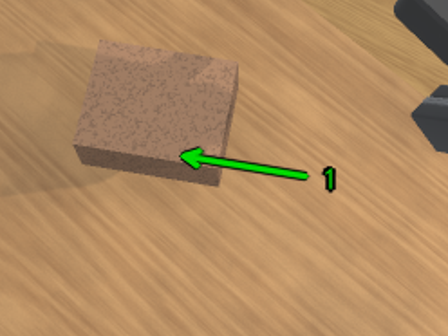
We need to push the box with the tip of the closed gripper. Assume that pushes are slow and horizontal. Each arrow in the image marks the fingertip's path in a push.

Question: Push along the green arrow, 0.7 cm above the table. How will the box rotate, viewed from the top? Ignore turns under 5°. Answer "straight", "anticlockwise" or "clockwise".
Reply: clockwise

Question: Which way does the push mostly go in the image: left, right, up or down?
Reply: left

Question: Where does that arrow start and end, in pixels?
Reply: From [305, 176] to [184, 156]
